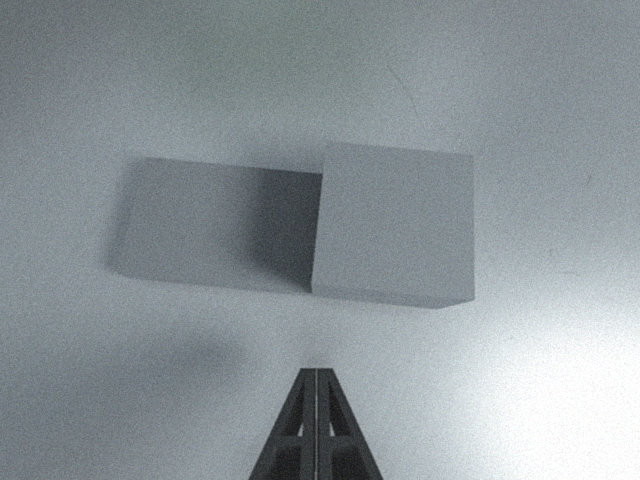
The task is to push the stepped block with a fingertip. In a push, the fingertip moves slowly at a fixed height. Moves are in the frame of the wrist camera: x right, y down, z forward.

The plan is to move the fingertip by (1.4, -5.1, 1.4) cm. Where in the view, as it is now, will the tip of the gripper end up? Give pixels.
(355, 226)

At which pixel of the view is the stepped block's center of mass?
(336, 229)

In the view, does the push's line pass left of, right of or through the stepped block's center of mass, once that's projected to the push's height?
Right of it

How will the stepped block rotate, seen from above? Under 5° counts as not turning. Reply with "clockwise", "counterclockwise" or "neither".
counterclockwise

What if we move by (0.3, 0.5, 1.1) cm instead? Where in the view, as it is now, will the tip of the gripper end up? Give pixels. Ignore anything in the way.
(324, 388)

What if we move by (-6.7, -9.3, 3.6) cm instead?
(156, 127)

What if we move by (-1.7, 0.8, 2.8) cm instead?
(274, 378)

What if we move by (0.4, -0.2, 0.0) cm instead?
(330, 379)
